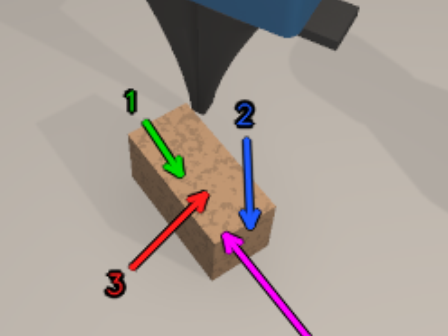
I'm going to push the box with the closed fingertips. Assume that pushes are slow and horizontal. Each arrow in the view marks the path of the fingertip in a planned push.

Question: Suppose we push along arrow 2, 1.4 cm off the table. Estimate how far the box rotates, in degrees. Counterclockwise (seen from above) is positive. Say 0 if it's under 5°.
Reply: -19
